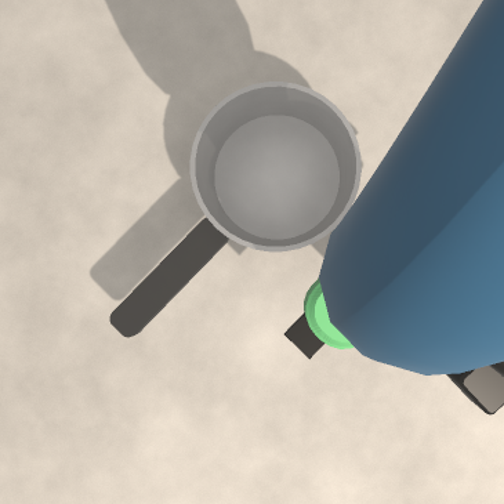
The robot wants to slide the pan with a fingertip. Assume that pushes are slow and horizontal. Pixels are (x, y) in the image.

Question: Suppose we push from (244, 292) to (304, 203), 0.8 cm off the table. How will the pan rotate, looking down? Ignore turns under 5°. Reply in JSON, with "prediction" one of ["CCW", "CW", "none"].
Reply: {"prediction": "CCW"}
